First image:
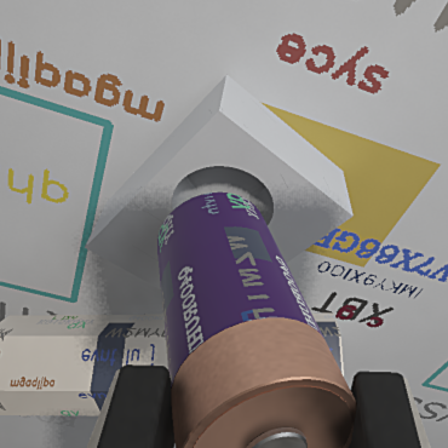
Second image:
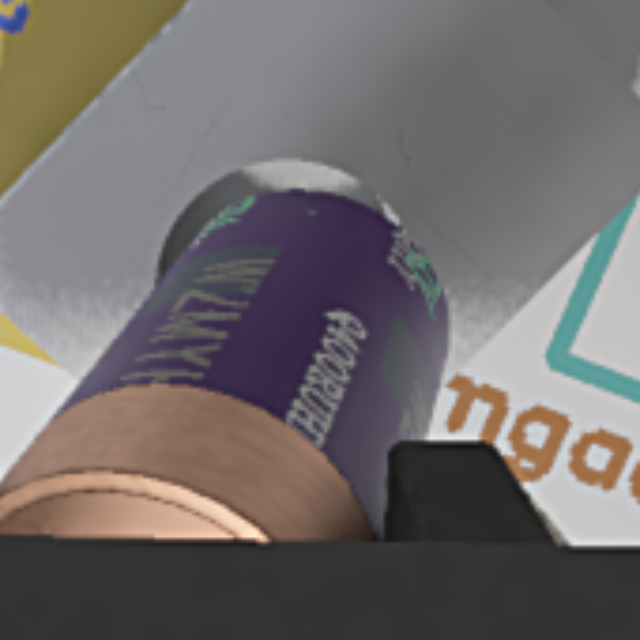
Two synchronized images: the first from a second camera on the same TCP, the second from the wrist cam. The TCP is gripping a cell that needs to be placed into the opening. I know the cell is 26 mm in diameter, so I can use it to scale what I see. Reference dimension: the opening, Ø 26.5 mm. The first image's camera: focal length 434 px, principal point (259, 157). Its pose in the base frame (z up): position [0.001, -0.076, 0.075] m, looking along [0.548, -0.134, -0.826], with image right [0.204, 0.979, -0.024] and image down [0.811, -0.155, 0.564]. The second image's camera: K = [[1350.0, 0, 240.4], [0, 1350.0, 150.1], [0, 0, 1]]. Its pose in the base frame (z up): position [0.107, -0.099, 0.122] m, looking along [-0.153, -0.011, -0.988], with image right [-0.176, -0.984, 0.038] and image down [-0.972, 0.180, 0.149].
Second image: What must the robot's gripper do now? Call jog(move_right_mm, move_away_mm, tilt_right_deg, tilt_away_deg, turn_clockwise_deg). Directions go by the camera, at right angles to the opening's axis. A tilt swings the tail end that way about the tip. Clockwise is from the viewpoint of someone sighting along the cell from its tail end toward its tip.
jog(-1.3, -0.3, 19, -4, 0)
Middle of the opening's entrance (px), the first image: (222, 207)
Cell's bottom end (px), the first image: (212, 239)
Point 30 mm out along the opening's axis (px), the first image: (209, 305)
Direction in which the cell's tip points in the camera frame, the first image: [-0.26, -0.41, 0.88]
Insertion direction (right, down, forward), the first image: [0.02, -0.56, 0.83]
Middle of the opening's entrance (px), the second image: (286, 290)
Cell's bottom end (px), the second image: (309, 320)
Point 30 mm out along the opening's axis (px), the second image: (313, 385)
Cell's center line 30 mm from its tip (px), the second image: (224, 490)
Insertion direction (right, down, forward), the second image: [-0.04, -0.15, 0.99]
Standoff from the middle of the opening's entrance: 11 mm
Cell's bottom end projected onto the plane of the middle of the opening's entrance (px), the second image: (299, 289)
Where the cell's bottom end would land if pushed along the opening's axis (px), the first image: (217, 207)
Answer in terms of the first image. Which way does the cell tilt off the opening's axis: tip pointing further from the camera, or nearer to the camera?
Further
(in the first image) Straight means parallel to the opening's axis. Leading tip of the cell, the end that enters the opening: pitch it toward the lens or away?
Toward the lens
